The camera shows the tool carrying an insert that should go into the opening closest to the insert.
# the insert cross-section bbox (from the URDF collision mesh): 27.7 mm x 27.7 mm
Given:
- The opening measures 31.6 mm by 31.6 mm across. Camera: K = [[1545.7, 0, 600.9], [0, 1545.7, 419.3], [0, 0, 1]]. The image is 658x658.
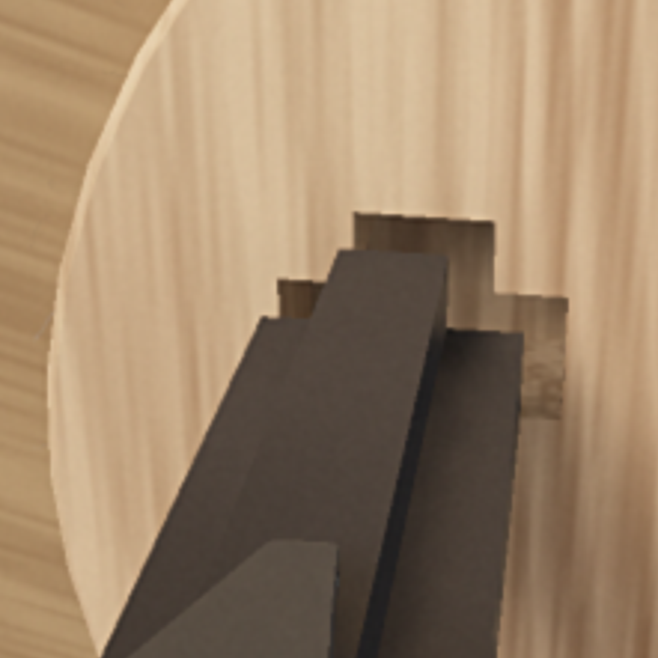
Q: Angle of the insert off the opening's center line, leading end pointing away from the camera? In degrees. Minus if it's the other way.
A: 0
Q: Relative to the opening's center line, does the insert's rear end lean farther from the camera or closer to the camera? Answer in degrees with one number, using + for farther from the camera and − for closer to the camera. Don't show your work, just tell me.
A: 0
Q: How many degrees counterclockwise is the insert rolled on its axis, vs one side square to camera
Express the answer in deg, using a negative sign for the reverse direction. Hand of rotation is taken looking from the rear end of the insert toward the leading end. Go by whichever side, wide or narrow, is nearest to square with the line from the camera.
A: 13
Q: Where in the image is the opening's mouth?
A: (422, 350)
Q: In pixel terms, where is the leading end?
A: (394, 367)
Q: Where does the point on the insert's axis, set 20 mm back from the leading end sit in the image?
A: (369, 458)
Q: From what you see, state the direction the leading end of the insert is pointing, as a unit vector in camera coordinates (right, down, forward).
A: [0.00, -0.47, 0.88]
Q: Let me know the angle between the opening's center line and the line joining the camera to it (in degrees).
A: 26
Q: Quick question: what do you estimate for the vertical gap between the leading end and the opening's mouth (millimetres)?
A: 4.8
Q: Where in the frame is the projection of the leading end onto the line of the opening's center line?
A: (417, 370)
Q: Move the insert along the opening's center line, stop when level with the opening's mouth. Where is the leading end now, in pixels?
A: (399, 348)
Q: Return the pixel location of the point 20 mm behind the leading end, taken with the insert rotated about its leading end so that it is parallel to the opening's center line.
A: (369, 458)
